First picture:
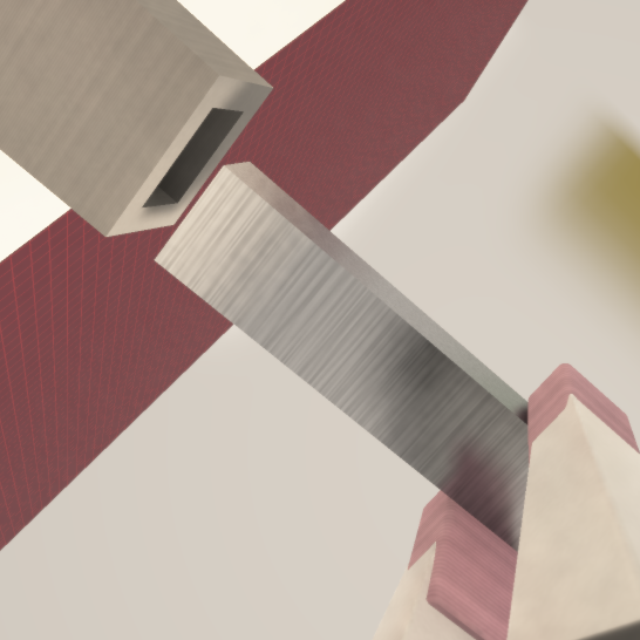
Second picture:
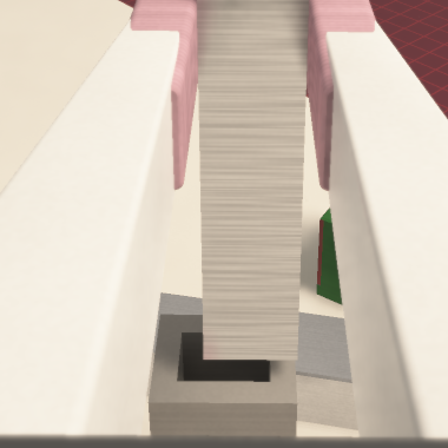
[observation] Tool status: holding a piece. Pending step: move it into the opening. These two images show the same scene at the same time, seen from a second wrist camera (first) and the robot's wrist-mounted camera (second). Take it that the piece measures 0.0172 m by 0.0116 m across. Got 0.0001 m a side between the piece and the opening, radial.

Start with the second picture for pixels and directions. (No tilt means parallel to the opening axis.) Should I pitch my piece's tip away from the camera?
Yes.

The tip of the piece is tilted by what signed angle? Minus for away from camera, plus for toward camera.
+3°

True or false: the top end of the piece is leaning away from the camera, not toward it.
True

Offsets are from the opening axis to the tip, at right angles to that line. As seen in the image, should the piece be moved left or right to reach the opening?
Left

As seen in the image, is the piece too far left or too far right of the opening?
Too far right

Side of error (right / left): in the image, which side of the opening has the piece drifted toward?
Right
